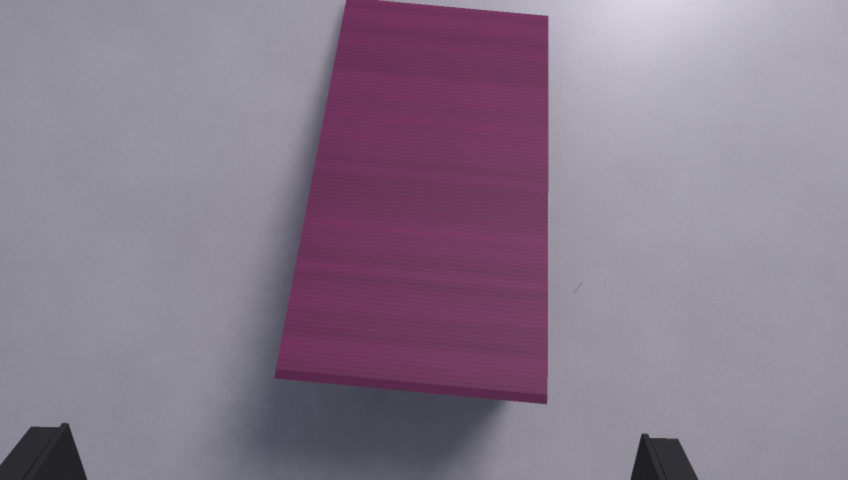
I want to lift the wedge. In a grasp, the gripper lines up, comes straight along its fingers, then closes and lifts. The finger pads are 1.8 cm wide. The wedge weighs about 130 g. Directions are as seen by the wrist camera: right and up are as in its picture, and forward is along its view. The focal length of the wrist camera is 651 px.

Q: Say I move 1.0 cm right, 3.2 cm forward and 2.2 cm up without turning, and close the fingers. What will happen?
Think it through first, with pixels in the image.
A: Open fingertips: (207, 307) and (628, 315)
Their height above the table: 4.6 cm
Way in: clear.
Between the pads: nothing. They close 0.2 cm to the side of it.
Answer: The fingers miss it, and close on air.
